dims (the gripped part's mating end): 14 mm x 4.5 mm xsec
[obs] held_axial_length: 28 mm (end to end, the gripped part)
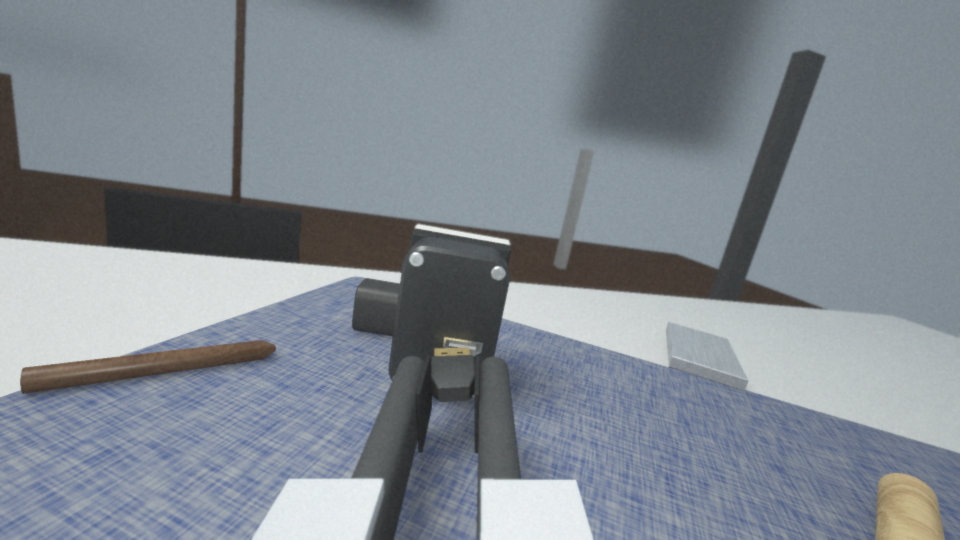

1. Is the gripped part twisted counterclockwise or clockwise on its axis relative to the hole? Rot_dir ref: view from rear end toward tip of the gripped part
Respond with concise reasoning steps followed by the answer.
Across its tip, its midline runs from (434, 353) to (469, 351)
Matched to the hole, that would run from (435, 350) to (468, 354)
So it's rolled about 10° counterclockwise
Final answer: counterclockwise

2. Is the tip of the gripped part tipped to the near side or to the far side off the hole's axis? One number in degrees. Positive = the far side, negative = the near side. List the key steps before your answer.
If it were straight, the gripped part would be seen about 27° from end-on
It's seen about 30° from end-on
Its rear end leans 30 - 27 = 3° to the far side, so its tip points to the near side
Final answer: -3

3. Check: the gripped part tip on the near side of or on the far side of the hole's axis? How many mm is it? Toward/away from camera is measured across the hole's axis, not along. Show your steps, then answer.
Tip at (452, 352), hole at (462, 347)
Gap along the axis ≈ 2.7 mm
Pushed straight in, it lands at (452, 349)
Its miss has a component of 3.0 px to the far side
Scale that way ≈ 2.19 px/mm
Offset = 3.0 / 2.19 = 1.4 mm
Final answer: 1.4 mm to the far side

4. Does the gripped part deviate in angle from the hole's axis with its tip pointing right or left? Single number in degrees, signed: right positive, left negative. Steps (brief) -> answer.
Tip at (452, 352)
20 mm back along its center line: (453, 380)
If it were straight, that would be at (449, 378)
The difference has a component of 4.5 px right
At about 2.76 px/mm, that's 4.5 / 2.76 = 1.6 mm
Its rear end leans asin(1.6 / 20) = 5° that way, so its tip points left
Final answer: -5
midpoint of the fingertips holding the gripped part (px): (453, 381)
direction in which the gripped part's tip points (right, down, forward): [-0.10, -0.31, 0.95]
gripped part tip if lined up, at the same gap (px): (462, 350)
